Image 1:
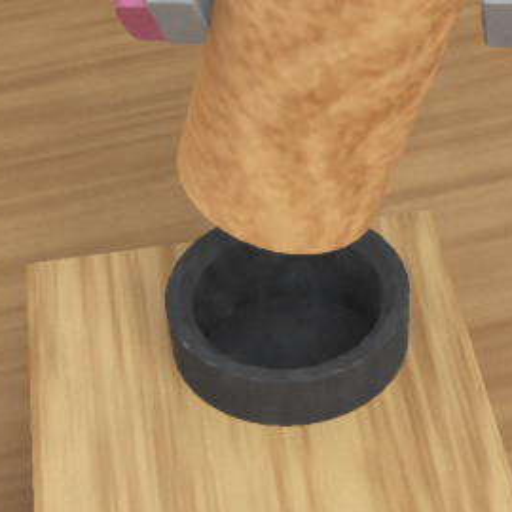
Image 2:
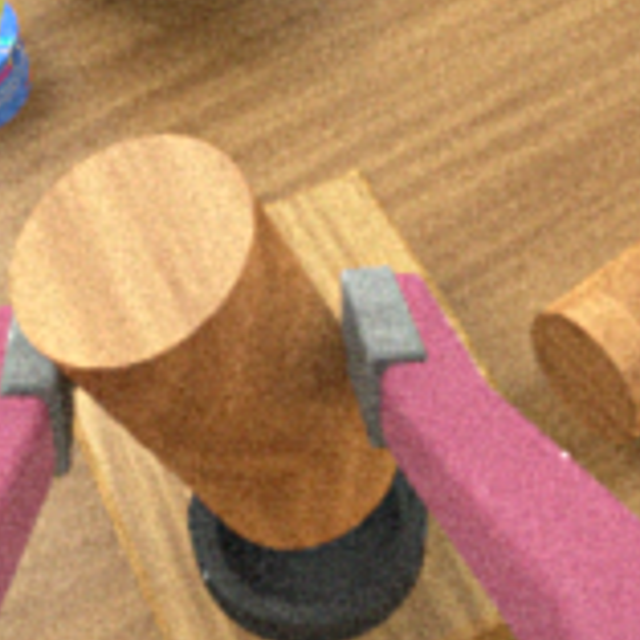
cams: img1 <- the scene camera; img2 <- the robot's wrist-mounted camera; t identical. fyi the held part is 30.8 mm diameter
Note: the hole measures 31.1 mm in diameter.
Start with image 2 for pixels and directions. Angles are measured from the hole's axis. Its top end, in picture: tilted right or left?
left
